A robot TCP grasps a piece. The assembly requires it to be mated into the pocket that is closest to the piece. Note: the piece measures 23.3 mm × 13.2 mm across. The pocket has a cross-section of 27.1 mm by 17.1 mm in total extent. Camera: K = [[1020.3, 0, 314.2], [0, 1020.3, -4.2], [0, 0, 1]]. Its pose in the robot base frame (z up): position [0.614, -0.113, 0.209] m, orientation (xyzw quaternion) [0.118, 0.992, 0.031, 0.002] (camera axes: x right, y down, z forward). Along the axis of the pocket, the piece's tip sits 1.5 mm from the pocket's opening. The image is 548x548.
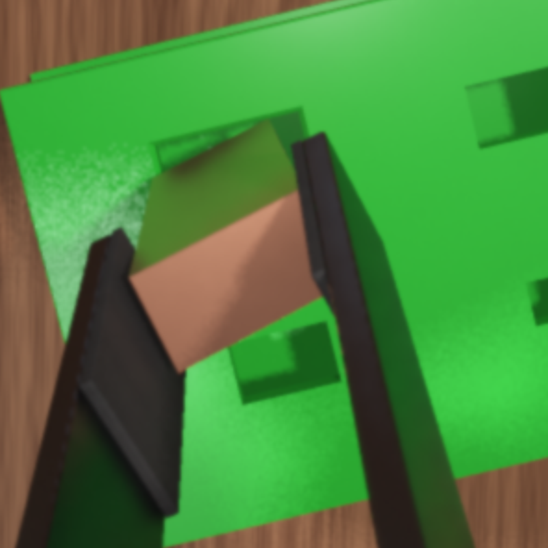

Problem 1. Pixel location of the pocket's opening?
(237, 174)

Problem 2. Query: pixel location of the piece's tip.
(227, 180)

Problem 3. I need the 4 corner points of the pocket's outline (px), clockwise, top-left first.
(153, 146), (298, 112), (320, 201), (176, 236)

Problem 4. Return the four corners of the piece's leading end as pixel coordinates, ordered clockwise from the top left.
(152, 177), (268, 118), (300, 182), (185, 242)

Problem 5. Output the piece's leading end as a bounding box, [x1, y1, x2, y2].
[152, 118, 300, 242]

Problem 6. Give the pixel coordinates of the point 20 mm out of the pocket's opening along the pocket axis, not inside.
(228, 203)

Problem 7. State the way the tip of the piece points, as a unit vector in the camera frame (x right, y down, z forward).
[-0.11, -0.02, 0.99]

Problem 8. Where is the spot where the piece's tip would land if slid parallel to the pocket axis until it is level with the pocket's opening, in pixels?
(227, 177)

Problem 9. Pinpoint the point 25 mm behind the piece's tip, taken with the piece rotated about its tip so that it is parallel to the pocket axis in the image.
(213, 218)

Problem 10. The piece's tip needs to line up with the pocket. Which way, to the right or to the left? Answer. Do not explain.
right

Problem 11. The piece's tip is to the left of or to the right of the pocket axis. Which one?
left

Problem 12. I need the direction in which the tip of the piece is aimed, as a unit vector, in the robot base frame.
[0.12, 0.02, -0.99]

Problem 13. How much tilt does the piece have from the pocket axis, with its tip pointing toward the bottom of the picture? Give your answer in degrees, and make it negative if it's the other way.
3

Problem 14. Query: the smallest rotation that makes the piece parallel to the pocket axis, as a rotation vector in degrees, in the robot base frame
[-1, 7, 0]

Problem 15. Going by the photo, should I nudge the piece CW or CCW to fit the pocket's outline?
Nudge it 13° CW.

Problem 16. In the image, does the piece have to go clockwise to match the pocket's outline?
Yes.

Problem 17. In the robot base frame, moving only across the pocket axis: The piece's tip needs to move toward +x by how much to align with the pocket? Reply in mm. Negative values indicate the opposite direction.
-1.8

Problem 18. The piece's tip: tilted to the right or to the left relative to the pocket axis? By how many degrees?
6 deg left
